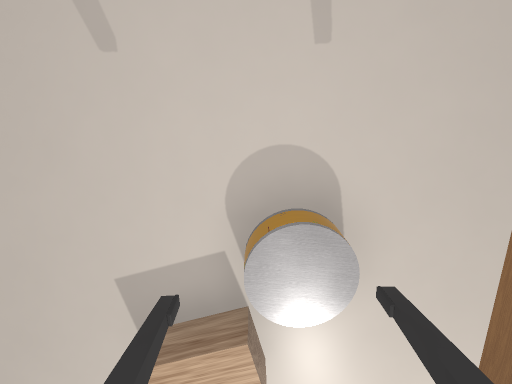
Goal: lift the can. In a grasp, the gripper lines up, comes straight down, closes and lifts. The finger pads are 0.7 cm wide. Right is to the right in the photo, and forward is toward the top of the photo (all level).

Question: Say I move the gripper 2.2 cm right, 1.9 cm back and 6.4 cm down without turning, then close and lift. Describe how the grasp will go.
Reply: It's held firmly, and lifts cleanly.
